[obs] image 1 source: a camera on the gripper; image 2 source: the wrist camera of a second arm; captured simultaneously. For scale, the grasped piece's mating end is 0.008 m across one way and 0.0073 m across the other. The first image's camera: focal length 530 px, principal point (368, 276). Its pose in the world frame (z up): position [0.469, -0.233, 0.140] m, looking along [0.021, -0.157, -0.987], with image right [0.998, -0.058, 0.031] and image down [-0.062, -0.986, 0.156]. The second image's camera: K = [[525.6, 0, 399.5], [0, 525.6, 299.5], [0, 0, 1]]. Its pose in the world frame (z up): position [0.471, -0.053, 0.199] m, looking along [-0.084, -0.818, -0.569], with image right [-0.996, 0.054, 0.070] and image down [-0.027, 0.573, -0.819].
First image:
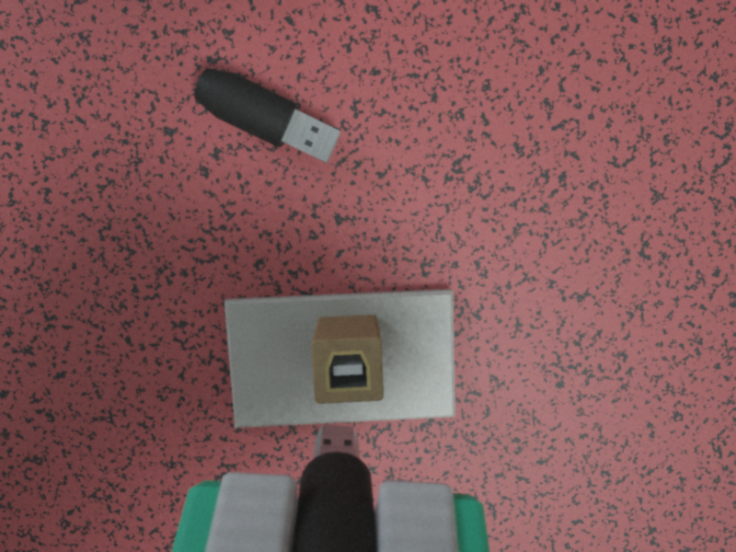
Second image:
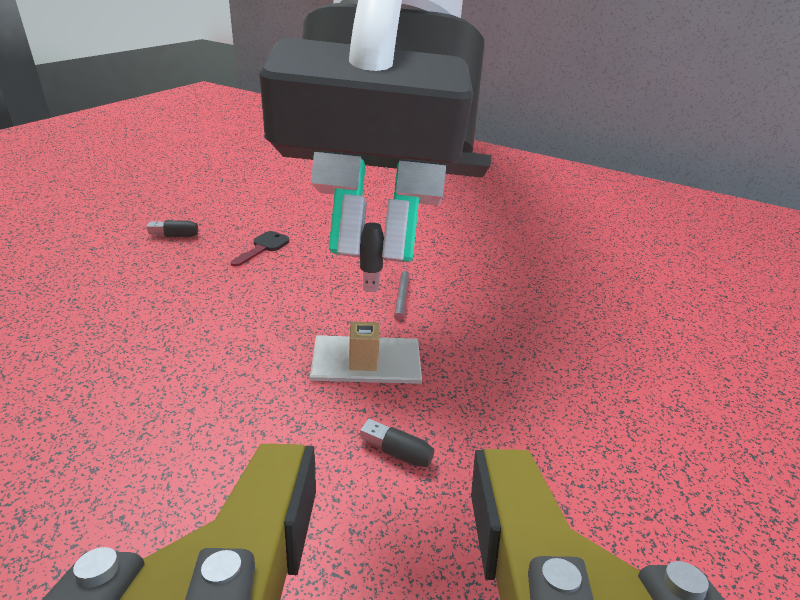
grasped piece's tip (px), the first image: (336, 442)
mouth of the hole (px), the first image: (347, 371)
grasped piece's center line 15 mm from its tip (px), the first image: (335, 496)
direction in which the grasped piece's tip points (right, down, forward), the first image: [-0.05, -0.25, 0.97]
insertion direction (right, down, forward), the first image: [-0.03, -0.16, 0.99]
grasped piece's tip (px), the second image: (370, 288)
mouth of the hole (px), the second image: (364, 329)
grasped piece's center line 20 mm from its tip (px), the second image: (371, 253)
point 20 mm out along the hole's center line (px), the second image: (366, 298)
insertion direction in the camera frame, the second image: [-0.07, 0.82, 0.57]
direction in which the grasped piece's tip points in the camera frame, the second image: [-0.05, 0.87, 0.49]
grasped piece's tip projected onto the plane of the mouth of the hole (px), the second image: (369, 323)
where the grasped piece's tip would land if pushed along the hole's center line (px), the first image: (339, 396)
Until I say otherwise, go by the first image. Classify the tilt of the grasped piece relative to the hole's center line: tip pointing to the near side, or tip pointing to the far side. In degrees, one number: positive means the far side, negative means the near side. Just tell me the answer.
-5
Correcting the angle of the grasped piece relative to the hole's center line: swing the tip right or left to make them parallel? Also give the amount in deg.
1° right
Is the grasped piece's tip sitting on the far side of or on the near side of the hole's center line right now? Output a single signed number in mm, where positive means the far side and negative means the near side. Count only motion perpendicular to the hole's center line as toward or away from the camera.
5.9
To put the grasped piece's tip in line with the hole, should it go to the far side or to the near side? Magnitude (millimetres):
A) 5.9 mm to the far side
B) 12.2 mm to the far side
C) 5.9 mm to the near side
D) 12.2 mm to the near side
C
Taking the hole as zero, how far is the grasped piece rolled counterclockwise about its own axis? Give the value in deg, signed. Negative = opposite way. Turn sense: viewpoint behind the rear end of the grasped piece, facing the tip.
-6
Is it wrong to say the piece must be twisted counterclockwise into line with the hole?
No
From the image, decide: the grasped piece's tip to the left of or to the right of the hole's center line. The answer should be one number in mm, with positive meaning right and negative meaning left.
-1.6
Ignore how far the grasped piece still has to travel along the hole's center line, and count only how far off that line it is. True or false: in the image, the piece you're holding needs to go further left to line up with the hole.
False
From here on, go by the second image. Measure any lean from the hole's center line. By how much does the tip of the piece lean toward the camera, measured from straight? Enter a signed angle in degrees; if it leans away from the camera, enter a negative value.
5°
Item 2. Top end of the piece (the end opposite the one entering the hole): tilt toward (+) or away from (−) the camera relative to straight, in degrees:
-5°
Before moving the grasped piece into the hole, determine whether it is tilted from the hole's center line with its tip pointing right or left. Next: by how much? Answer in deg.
1° right
